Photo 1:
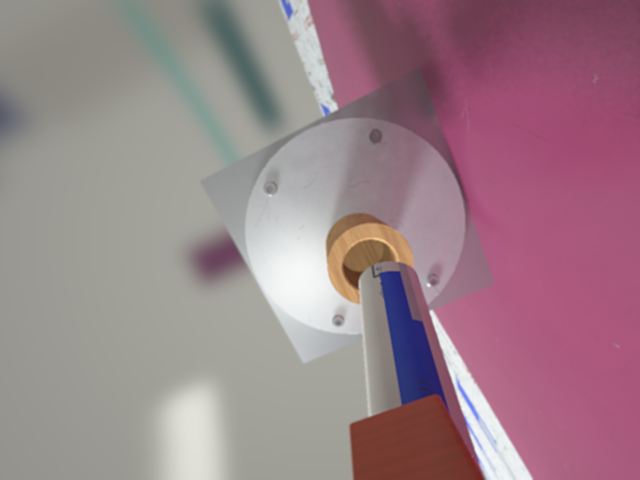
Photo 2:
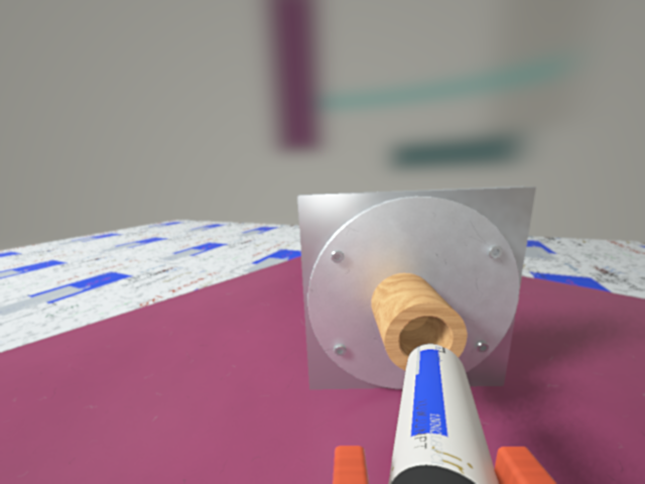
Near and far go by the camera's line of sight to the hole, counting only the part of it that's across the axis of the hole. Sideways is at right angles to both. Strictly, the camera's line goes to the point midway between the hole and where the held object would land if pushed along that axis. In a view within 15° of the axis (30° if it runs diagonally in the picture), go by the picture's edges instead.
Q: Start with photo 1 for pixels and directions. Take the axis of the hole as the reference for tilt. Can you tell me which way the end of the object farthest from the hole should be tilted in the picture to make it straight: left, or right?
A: Right
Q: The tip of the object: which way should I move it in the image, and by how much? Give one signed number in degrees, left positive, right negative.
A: 3.6°
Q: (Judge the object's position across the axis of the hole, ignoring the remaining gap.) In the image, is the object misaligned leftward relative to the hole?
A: No
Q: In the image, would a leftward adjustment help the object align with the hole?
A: Yes
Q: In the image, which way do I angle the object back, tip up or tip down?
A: Tip down
